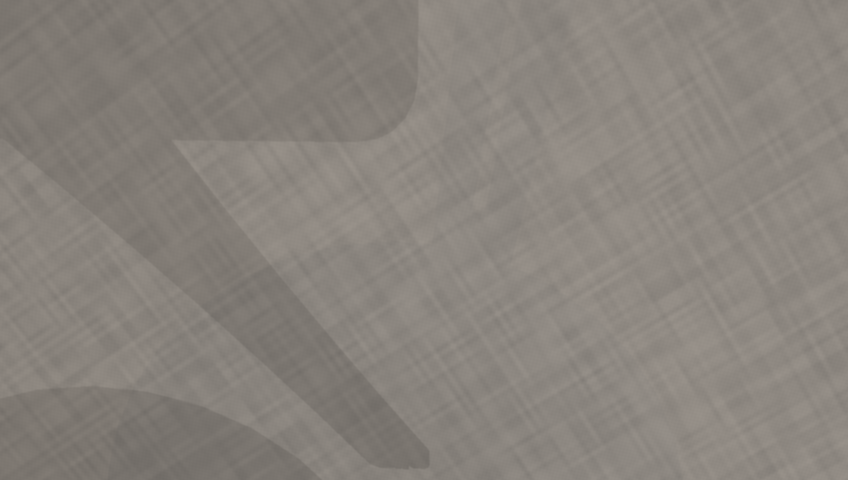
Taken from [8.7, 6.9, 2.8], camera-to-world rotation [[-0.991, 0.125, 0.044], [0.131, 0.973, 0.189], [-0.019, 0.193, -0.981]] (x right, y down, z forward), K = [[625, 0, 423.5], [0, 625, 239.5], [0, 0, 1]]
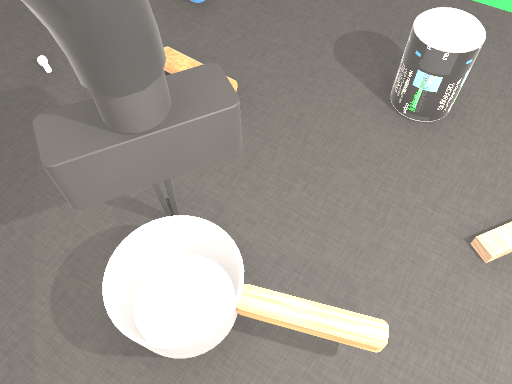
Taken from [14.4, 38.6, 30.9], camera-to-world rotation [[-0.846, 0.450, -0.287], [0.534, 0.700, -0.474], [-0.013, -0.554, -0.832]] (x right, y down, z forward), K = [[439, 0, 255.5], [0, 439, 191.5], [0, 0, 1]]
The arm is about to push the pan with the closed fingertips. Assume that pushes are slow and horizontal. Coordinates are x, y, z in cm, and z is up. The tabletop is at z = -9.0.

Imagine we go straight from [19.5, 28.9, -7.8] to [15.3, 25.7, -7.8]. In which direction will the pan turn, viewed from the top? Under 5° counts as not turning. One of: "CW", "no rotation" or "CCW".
no rotation
